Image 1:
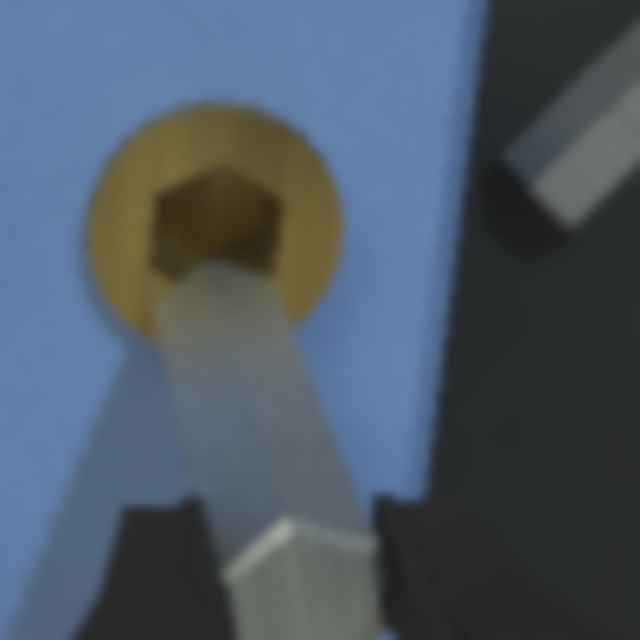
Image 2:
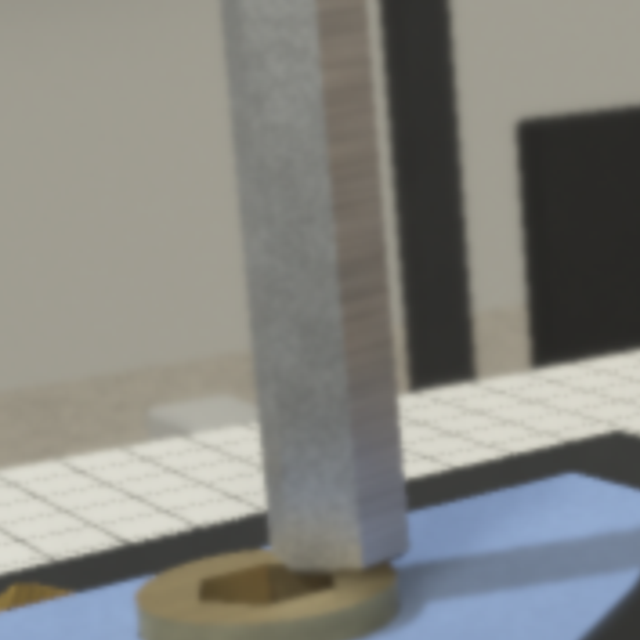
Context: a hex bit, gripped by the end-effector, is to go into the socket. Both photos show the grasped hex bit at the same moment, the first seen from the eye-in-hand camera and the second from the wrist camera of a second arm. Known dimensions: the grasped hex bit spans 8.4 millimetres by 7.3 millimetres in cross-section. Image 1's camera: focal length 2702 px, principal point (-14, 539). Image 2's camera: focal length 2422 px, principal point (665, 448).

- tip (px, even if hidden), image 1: (218, 324)
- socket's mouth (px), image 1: (216, 234)
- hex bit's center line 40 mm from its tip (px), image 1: (296, 577)
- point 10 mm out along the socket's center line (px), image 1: (232, 281)
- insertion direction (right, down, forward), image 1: [-0.01, -0.36, 0.93]
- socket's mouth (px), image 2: (266, 583)
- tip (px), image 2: (341, 559)
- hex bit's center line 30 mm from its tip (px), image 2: (297, 50)
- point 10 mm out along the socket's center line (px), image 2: (250, 416)
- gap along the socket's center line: 0 mm
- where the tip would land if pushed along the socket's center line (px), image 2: (341, 561)
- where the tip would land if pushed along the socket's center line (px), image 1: (217, 323)
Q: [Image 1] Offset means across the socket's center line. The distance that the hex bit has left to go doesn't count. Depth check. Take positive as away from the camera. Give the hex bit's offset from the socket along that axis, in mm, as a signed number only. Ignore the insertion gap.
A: +5
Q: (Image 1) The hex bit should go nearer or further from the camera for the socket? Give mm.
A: Nearer, 5 mm.
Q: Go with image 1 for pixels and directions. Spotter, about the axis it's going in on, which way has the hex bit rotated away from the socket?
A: Counterclockwise
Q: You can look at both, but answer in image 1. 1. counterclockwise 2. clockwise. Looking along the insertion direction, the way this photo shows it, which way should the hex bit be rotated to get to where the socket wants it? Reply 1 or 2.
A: 2
